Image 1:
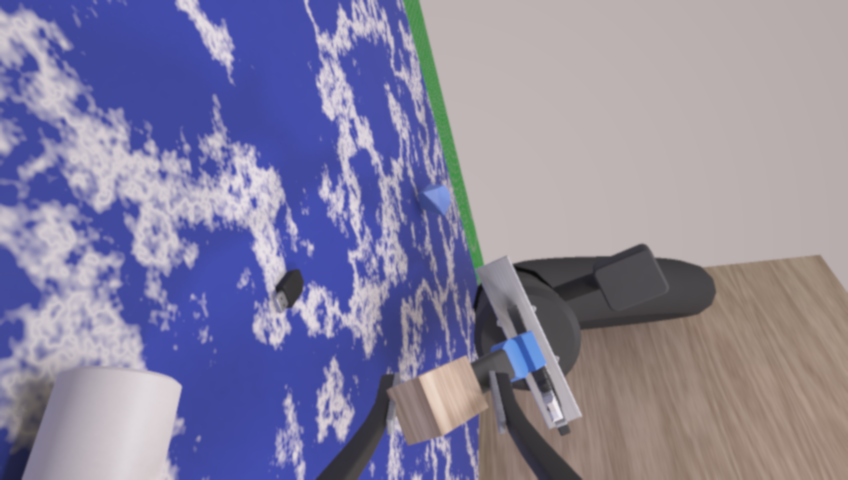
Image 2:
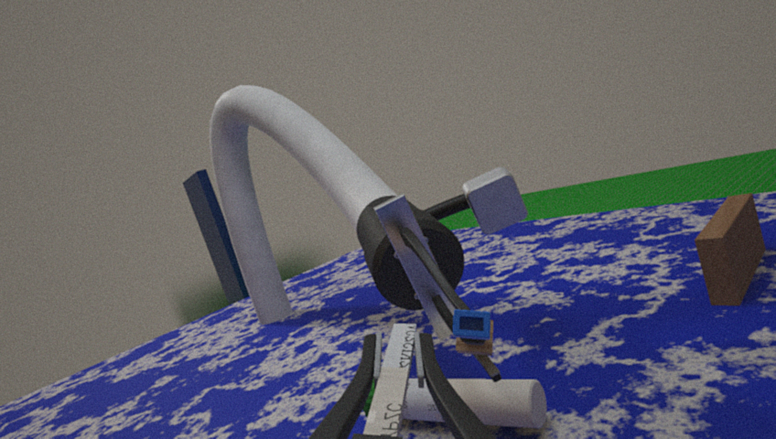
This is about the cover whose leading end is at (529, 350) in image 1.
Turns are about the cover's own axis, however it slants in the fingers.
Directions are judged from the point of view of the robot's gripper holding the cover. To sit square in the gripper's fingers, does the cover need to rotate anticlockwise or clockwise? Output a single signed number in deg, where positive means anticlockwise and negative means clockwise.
-28
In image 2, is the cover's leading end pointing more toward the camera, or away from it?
Toward
